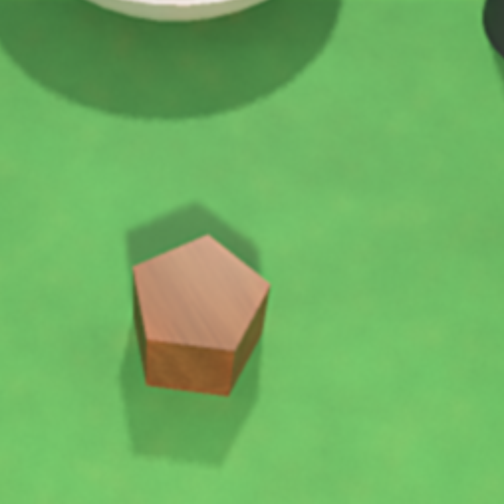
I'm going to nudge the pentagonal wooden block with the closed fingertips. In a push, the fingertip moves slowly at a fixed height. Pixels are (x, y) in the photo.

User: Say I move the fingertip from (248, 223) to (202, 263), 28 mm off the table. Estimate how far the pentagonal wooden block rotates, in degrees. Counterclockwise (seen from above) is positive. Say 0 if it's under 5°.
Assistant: 10
